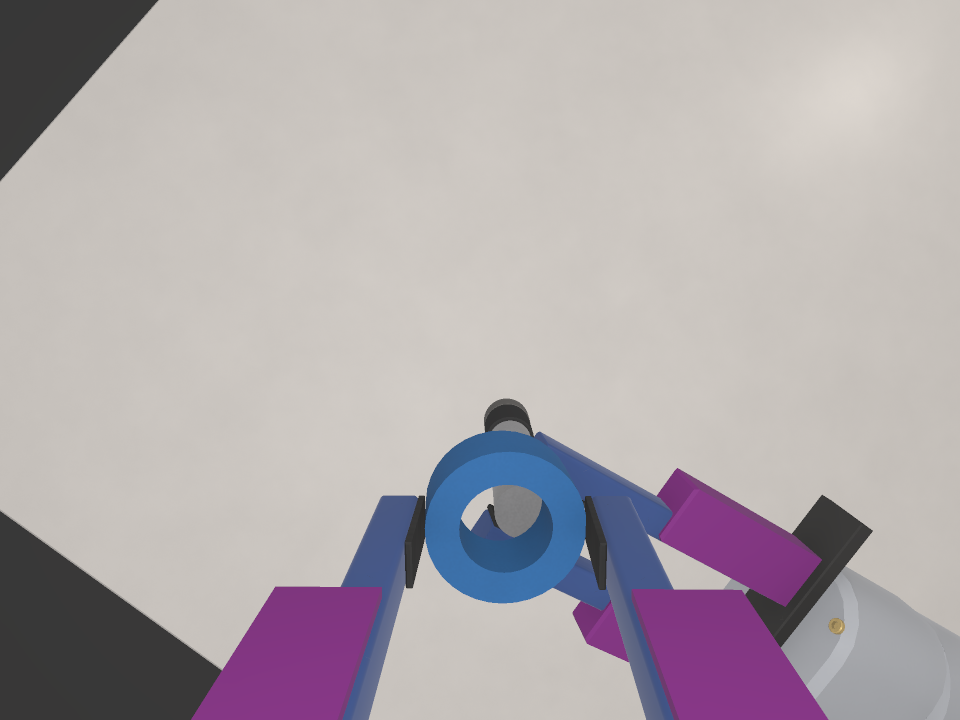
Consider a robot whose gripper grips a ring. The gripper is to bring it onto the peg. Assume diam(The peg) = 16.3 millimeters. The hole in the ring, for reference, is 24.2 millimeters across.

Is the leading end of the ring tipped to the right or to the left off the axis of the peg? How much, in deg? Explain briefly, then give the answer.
Leading end at [499, 500]
10 mm back along its center line: [503, 515]
If it were straight, that would be at [501, 515]
The difference has a component of 1.9 px to the right
At about 3.73 px/mm, that's 1.9 / 3.73 = 0.5 mm
Its rear end leans asin(0.5 / 10) = 3° that way, so its leading end points to the left
Answer: left, 3°
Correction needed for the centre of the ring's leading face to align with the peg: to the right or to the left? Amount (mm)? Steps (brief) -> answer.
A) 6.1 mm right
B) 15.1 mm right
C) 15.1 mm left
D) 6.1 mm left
Leading end at [499, 500], peg at [522, 512]
Gap along the axis ≈ 3.1 mm
Pushed straight on, it lands at [499, 496]
Its miss has a component of 21.0 px to the left
Scale that way ≈ 3.47 px/mm
Offset = 21.0 / 3.47 = 6.1 mm
Answer: A
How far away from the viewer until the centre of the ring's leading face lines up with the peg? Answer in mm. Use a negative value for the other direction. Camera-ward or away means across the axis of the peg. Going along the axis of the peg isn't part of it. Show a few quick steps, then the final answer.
Leading end at [499, 500], peg at [522, 512]
Gap along the axis ≈ 3.1 mm
Pushed straight on, it lands at [499, 496]
Its miss has a component of 18.4 px toward the viewer
Scale that way ≈ 3.28 px/mm
Offset = 18.4 / 3.28 = 5.6 mm
Answer: 5.6
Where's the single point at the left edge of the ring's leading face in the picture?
[426, 512]
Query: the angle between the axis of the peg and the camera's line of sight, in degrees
23°
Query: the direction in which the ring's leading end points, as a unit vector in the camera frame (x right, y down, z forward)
[-0.06, -0.19, 0.98]
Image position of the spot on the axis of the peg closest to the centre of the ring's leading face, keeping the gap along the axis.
[523, 516]
